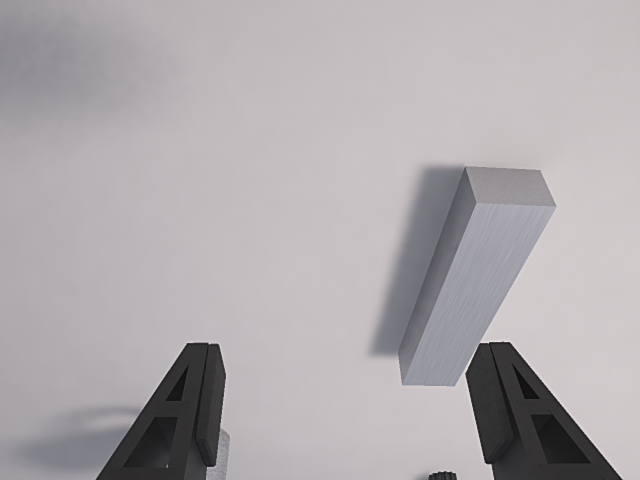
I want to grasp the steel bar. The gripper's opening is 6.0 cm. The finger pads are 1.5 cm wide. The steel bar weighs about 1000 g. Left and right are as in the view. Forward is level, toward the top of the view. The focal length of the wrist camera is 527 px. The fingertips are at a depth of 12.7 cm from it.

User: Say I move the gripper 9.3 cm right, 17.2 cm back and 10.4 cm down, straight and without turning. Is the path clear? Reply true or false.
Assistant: false

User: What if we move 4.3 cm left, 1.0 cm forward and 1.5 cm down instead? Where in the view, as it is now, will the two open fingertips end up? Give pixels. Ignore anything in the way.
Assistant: [48, 283] and [294, 283]

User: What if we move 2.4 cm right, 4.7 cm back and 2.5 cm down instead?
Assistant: [320, 361] and [496, 360]
